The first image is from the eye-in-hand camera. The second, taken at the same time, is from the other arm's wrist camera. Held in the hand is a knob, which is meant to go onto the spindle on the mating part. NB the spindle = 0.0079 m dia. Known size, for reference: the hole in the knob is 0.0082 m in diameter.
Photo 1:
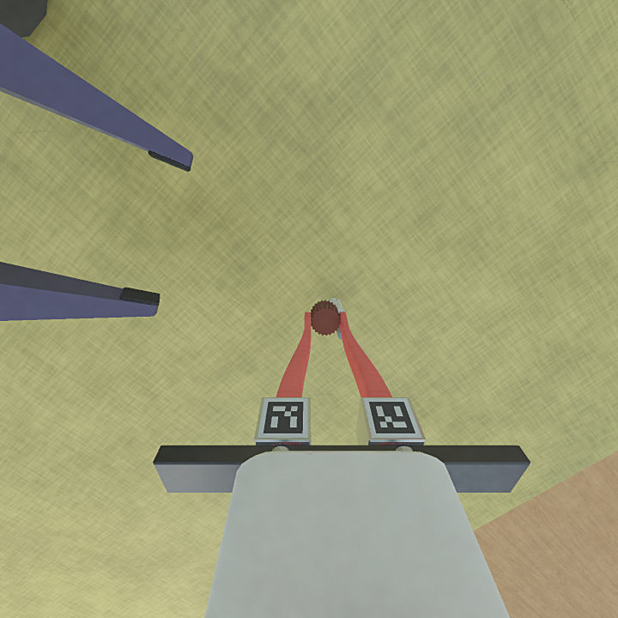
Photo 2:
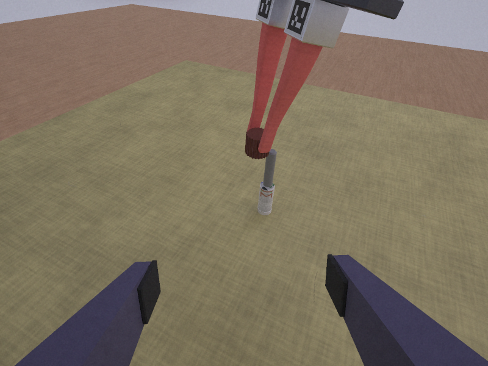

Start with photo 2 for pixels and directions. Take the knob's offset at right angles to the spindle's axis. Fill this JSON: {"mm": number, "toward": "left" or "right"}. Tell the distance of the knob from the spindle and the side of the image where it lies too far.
{"mm": 10.6, "toward": "left"}
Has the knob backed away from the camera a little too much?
No
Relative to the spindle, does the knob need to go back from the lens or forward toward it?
Back from the lens, 21.6 mm.
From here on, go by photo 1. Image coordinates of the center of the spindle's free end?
(343, 335)
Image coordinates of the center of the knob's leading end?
(324, 313)
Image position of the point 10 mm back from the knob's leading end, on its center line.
(325, 319)
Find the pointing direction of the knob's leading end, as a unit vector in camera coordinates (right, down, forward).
[0.00, -0.32, 0.95]
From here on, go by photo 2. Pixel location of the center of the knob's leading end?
(257, 152)
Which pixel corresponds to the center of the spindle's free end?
(271, 150)
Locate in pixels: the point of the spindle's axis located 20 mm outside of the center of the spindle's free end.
(274, 127)
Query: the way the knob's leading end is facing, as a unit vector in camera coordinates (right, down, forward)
[-0.05, 0.75, 0.65]
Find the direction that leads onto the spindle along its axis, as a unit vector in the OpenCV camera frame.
[-0.04, 0.76, 0.64]
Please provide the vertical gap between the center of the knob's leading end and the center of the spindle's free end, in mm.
11.6
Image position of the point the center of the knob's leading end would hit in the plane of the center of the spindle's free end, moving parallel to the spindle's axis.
(255, 165)
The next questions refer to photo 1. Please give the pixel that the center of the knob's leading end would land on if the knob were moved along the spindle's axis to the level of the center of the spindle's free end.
(323, 307)
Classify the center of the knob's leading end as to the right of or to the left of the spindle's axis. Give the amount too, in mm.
8.1 mm left
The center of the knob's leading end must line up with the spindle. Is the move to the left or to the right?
Right
